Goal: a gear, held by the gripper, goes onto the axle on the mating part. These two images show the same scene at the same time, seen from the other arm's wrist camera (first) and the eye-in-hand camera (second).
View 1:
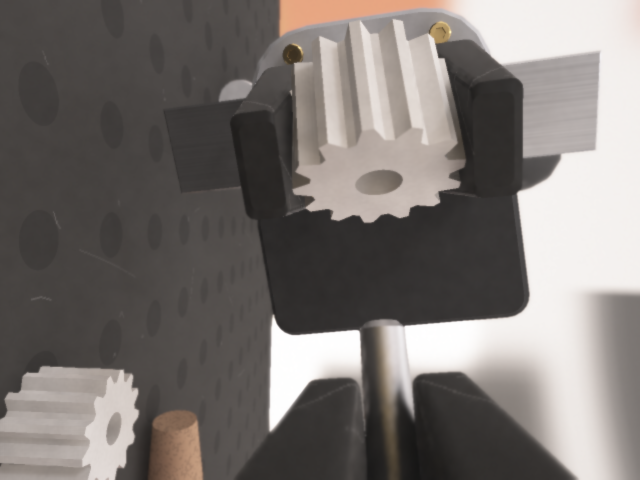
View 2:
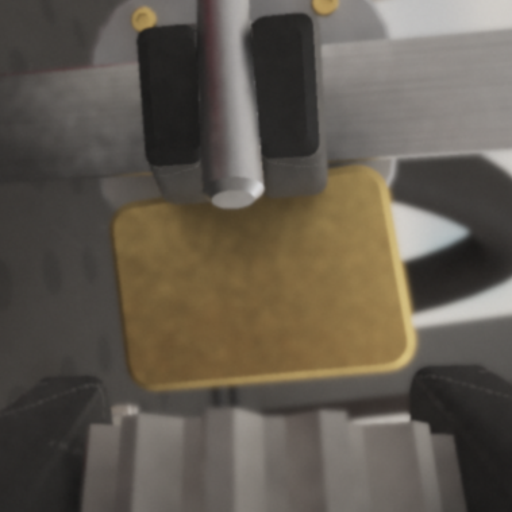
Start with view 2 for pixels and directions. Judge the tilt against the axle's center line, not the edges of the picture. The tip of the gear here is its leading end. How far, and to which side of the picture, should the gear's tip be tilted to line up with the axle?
2° to the left
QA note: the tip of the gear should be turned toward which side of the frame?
Left
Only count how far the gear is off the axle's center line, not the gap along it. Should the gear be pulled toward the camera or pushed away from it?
pushed
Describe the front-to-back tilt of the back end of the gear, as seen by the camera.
Leaning toward the camera
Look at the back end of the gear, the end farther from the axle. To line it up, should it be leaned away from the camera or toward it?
Away
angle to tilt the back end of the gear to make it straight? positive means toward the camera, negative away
-4°
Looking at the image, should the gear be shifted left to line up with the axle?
Yes
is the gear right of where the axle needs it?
yes
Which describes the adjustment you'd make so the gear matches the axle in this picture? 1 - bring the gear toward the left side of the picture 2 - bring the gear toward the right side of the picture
1
